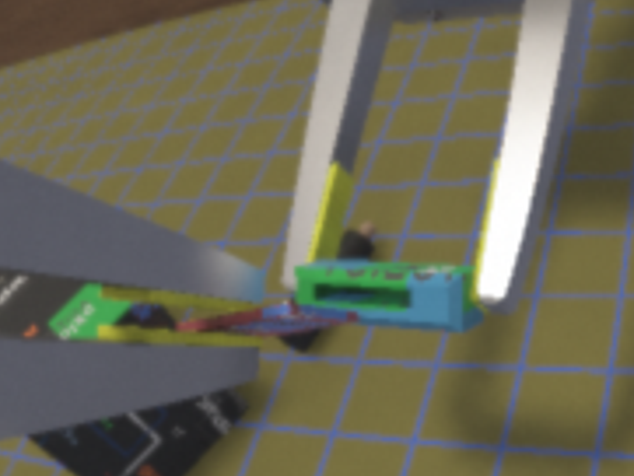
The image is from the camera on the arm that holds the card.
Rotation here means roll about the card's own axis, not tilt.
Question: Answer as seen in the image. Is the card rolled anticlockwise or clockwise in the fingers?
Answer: anticlockwise
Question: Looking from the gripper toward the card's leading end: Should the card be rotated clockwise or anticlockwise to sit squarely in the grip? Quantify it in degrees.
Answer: 13° clockwise
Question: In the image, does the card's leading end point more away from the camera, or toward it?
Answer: away
